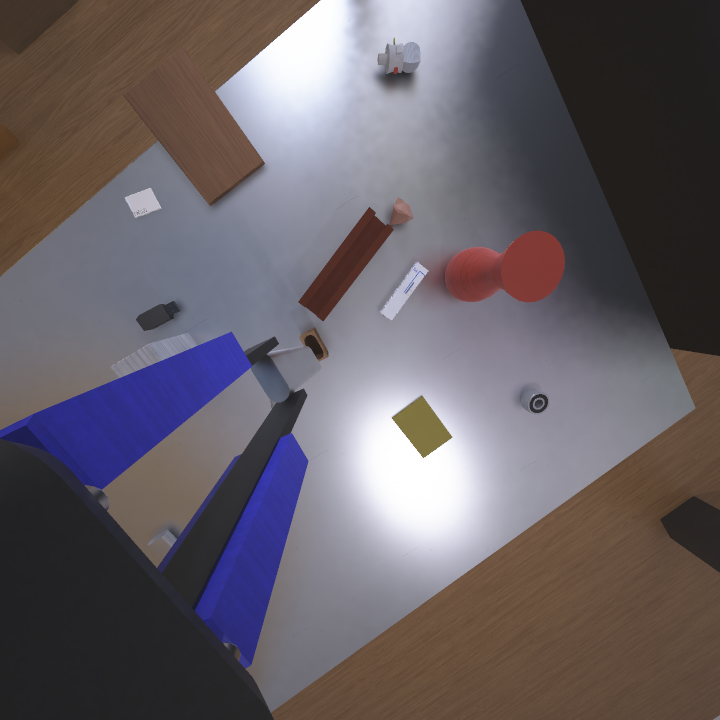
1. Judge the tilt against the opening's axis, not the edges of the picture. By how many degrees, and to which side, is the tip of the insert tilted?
7° to the right

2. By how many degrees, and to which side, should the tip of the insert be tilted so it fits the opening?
7° to the left

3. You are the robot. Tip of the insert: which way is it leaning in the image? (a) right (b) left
a

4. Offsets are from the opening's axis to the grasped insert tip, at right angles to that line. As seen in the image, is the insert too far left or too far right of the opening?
Too far left

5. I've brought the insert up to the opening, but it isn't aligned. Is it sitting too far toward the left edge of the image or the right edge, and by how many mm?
The left edge, 2.0 mm

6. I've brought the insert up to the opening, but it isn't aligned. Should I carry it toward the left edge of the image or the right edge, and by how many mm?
The right edge, 2.0 mm

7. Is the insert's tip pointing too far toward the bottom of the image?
Yes

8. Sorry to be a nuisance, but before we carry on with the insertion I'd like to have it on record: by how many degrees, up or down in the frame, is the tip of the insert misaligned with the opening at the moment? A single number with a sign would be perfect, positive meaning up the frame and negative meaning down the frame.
-8°

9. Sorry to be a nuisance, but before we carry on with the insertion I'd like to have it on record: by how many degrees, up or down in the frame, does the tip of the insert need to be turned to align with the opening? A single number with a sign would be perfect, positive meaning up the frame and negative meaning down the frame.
+8°

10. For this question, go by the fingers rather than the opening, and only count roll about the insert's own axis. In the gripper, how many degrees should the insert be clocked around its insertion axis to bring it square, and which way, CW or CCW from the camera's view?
6° CW

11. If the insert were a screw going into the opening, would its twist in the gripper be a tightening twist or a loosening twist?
It would be a loosening twist of 6 degrees.

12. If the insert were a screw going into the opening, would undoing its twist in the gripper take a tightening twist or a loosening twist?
It would take a tightening twist of 6 degrees.

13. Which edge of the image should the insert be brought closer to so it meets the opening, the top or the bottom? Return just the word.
top
